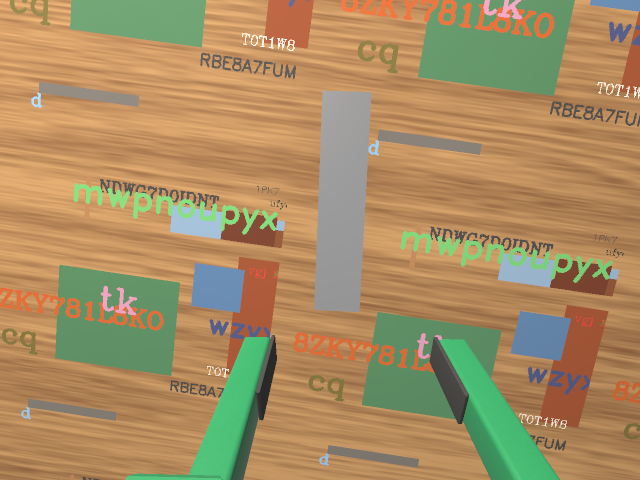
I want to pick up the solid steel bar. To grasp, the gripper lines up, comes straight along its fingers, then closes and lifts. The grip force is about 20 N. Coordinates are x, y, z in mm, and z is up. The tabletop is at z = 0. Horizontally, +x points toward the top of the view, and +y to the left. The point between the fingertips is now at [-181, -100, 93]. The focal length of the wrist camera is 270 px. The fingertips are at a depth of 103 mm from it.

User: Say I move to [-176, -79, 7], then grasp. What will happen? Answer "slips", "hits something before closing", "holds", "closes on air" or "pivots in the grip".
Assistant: hits something before closing

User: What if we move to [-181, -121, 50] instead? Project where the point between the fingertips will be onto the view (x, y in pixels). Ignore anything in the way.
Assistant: [384, 309]

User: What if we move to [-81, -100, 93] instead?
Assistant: [356, 70]

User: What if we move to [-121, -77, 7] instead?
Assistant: [307, 199]

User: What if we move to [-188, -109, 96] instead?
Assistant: [376, 371]

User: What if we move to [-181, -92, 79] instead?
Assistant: [331, 331]
